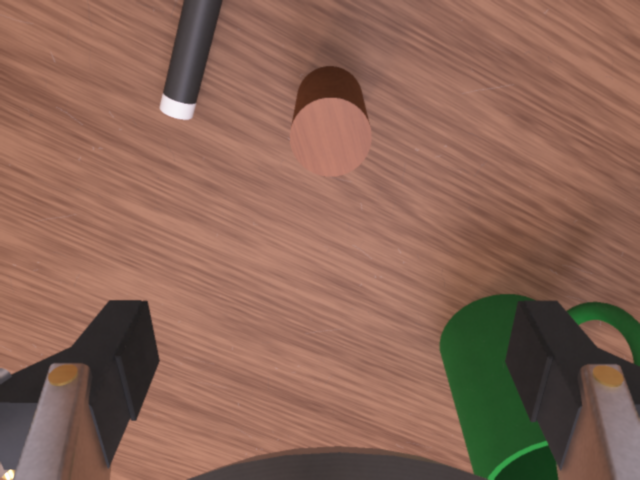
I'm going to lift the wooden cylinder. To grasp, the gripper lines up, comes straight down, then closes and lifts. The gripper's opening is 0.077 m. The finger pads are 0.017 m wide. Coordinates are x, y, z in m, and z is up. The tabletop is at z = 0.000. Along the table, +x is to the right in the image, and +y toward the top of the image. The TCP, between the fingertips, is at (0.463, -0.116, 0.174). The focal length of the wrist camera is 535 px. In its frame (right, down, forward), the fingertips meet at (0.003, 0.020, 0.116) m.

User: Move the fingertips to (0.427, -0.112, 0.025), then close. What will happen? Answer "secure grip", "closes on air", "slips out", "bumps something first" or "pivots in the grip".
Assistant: bumps something first

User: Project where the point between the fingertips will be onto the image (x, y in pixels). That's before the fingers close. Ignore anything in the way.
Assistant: (250, 116)

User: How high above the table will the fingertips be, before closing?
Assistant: 0.025 m

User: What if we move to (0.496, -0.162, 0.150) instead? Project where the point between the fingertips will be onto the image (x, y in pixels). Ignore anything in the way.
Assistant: (442, 402)

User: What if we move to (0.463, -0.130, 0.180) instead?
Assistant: (331, 396)
